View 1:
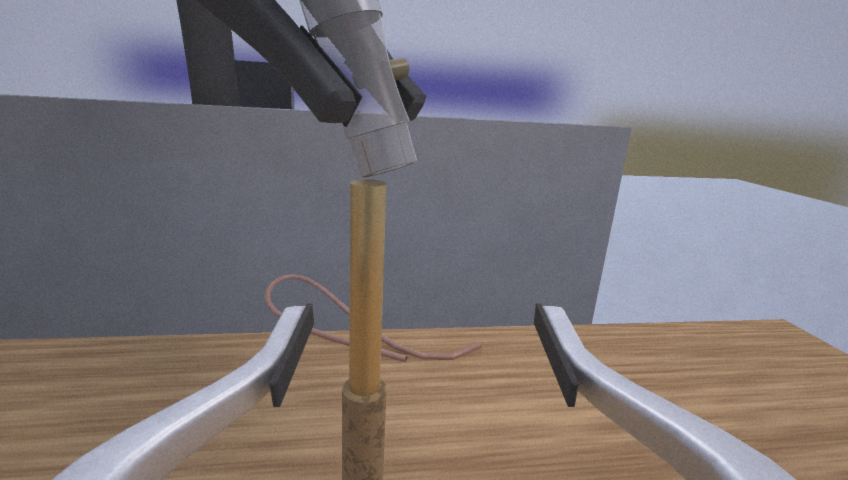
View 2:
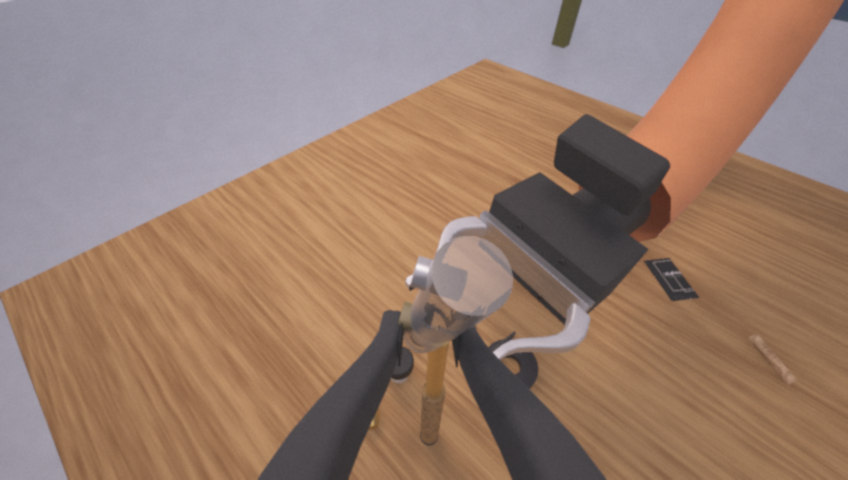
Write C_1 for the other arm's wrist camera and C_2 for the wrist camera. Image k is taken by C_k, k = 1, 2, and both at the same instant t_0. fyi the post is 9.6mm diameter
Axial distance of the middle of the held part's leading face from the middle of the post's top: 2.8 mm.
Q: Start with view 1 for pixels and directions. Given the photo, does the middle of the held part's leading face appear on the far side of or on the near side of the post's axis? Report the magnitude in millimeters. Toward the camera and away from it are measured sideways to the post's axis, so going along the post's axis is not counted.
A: Far side, 6 mm

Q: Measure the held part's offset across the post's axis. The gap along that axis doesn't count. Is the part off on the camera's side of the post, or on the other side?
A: the other side

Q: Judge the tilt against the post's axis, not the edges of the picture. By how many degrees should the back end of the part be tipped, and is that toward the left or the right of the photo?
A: 18°, toward the right.

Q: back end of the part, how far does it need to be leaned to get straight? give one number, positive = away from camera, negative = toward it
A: -6°

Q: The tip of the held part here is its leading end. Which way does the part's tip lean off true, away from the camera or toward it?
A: Toward
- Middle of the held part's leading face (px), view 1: (389, 169)
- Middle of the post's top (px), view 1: (368, 183)
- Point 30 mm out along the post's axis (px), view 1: (370, 61)
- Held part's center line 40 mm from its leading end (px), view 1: (344, 17)
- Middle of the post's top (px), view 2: (439, 337)
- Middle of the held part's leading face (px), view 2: (421, 334)
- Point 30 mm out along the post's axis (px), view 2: (442, 301)
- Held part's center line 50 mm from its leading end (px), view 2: (444, 307)
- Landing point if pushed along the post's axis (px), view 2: (421, 337)
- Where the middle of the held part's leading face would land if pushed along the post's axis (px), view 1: (388, 179)
